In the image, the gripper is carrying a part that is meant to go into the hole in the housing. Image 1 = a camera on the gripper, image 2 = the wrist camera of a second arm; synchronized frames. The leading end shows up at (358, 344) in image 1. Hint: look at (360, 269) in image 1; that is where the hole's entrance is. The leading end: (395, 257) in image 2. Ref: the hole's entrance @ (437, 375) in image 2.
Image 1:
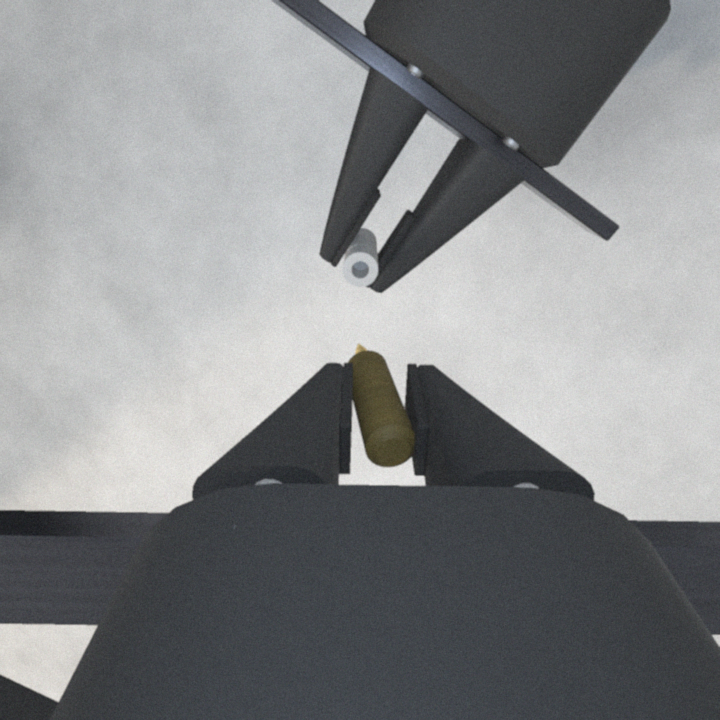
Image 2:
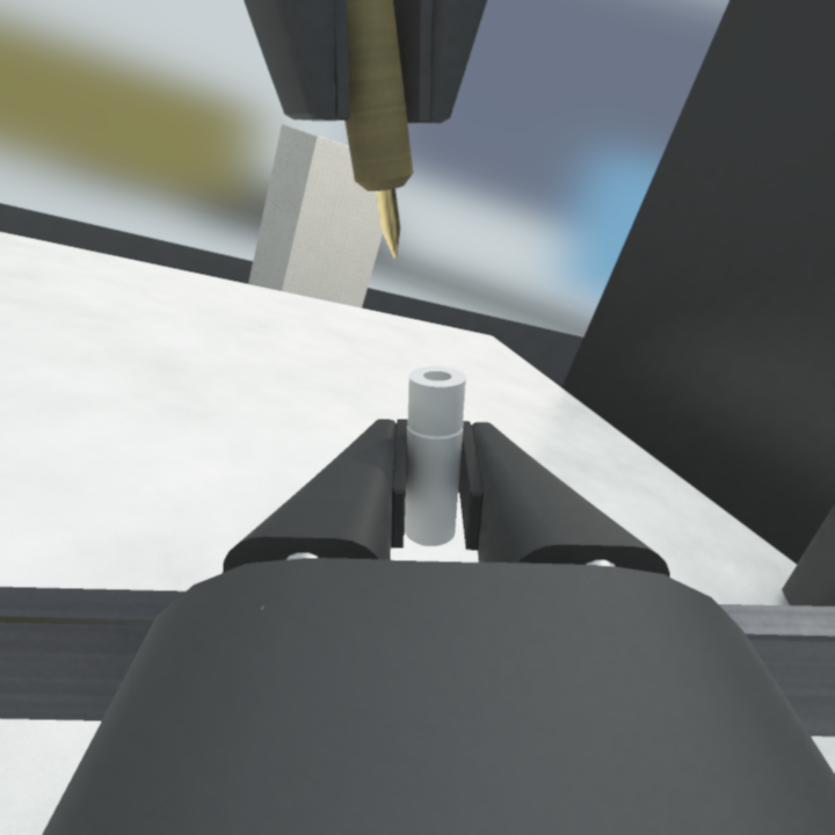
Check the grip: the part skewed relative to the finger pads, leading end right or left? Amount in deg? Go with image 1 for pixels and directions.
8° left
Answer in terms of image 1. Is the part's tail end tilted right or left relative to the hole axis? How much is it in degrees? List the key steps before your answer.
Leading end at (358, 344)
50 mm back along its center line: (391, 447)
If it were straight, that would be at (353, 441)
The difference has a component of 38.7 px right
At about 4.73 px/mm, that's 38.7 / 4.73 = 8.2 mm
Its tail end leans asin(8.2 / 50) = 9° that way, so its leading end points left
Final answer: 9° right
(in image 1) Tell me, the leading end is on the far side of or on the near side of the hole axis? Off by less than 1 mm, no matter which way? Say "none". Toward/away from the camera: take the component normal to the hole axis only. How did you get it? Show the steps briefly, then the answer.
Image 1: leading end at (358, 344), hole at (360, 269)
Image 2: leading end at (395, 257), hole at (437, 375)
Let g be the gap along the axis, d the offset away from image 1's camera, and s the offset to the right in image 1
s ≈ 0.8 mm
In image 1 it looks 21.7 mm out along the axis: 0.28 g + 0.96 d - 0.01 s = 21.7
In image 2 it looks 23.5 mm out along the axis: 0.93 g + 0.3 d - 0.19 s = 23.5
Solving: g = 20.0 mm, d = 16.8 mm
Final answer: far side
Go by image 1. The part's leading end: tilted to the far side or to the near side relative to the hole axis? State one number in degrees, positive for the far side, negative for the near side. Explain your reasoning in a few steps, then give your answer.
Leading end at (358, 344)
50 mm back along its center line: (391, 447)
If it were straight, that would be at (353, 441)
The difference has a component of 5.0 px to the far side
At about 3.92 px/mm, that's 5.0 / 3.92 = 1.3 mm
Its tail end leans asin(1.3 / 50) = 1° that way, so its leading end points to the near side
Final answer: -1
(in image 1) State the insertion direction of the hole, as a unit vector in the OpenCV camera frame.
[0.02, -0.44, 0.90]
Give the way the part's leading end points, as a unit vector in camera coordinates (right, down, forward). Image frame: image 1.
[-0.14, -0.46, 0.87]
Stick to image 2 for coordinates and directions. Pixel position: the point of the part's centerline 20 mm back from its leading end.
(380, 150)
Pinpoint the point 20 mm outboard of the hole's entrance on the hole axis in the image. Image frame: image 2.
(442, 272)
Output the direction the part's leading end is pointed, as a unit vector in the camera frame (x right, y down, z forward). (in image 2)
[0.12, 0.87, 0.47]
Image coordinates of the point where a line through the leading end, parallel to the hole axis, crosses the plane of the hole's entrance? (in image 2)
(394, 351)
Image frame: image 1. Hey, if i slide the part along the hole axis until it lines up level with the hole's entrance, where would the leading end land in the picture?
(359, 319)
